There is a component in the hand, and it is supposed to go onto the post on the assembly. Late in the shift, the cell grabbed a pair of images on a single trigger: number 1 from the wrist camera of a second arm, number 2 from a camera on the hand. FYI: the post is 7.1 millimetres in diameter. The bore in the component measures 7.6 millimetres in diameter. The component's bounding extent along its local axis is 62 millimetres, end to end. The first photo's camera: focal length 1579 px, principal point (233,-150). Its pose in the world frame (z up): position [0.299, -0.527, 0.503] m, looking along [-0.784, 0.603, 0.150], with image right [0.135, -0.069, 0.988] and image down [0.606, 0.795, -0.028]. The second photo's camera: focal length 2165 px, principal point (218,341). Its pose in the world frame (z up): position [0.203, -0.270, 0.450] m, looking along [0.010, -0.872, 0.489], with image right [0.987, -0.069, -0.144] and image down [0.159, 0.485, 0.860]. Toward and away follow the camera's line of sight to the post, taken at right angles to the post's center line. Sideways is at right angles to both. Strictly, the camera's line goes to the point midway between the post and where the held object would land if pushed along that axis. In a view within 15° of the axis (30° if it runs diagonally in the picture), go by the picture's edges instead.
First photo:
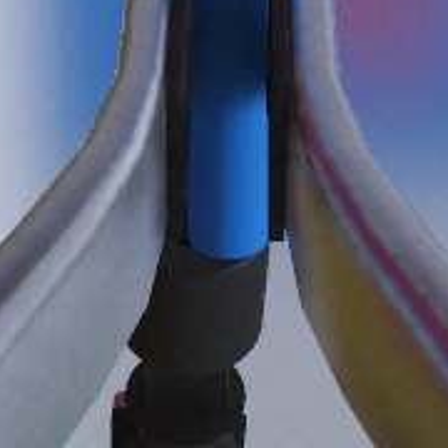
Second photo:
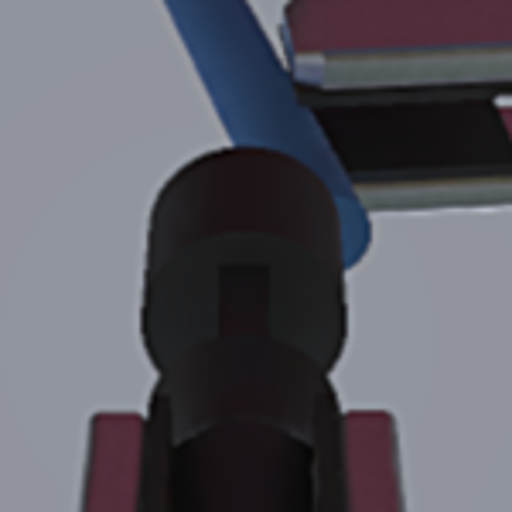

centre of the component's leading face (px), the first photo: (196,215)
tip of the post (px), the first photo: (228,234)
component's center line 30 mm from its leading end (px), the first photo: (184,419)
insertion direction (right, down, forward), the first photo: [0.01, -0.93, -0.36]
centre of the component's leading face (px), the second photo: (244,231)
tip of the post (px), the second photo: (327,237)
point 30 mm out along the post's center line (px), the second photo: (445,464)
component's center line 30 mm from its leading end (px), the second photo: (243,454)
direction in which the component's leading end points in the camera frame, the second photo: [0.01, -0.50, 0.87]
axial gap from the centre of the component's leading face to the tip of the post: 2.9 mm
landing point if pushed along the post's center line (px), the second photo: (236,213)
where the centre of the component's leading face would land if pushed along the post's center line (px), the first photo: (196,188)
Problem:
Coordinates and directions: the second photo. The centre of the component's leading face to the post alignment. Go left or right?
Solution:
right
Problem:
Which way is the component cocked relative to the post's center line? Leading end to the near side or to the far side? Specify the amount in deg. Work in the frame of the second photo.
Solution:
far side, 8°
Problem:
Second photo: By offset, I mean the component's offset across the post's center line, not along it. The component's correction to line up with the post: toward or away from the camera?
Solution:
Away
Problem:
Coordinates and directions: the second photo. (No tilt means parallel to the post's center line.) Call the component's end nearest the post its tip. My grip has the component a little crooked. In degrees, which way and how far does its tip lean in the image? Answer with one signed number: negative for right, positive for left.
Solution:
-11°
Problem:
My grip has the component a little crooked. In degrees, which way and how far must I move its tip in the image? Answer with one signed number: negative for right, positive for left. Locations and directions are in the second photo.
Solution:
11°
